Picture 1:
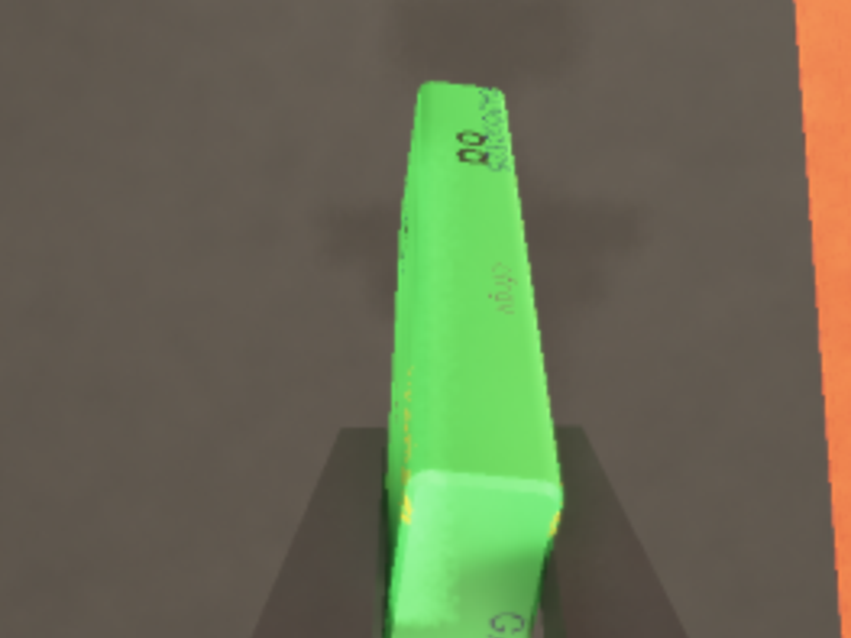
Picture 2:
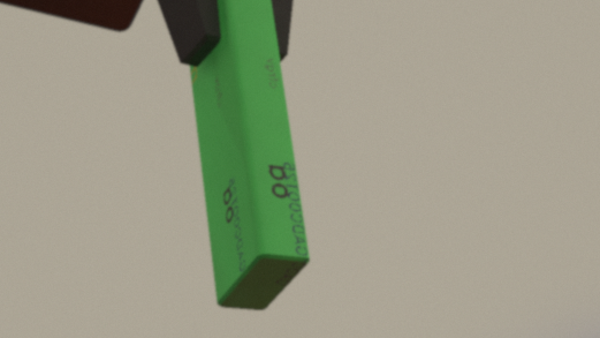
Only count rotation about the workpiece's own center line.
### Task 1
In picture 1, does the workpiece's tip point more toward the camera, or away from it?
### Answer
away

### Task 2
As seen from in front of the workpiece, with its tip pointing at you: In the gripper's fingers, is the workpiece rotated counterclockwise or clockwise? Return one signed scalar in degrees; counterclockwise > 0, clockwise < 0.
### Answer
8

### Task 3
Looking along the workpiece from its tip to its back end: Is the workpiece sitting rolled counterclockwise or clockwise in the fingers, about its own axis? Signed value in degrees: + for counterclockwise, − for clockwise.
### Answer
8

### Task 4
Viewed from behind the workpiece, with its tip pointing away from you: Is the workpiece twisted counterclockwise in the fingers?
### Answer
no

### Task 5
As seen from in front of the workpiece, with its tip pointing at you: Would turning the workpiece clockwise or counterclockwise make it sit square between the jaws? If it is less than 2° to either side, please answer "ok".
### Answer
clockwise
